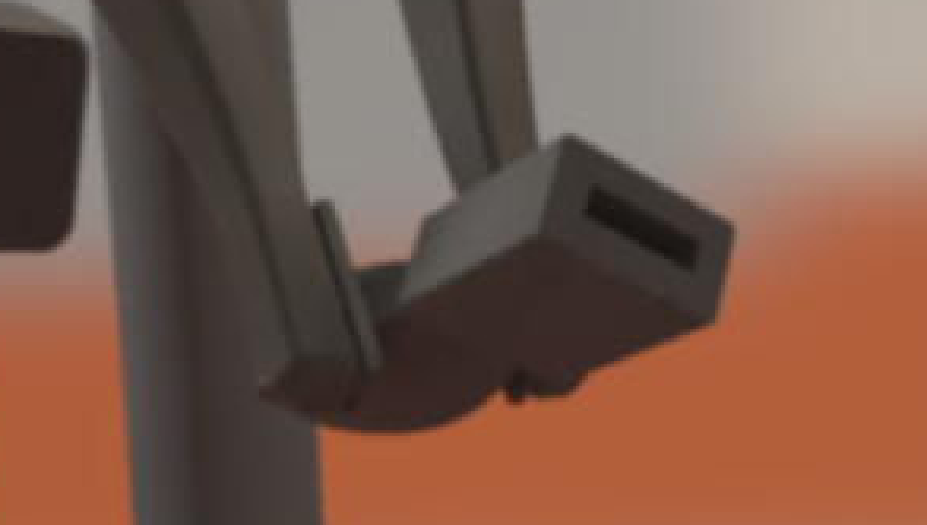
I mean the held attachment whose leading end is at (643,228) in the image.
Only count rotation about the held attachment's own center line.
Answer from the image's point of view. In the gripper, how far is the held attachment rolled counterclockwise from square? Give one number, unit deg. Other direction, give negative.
-25.5

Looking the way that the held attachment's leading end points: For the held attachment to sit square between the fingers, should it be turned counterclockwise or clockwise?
clockwise

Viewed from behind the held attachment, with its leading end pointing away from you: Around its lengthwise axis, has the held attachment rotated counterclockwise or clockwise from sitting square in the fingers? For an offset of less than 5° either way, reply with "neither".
counterclockwise
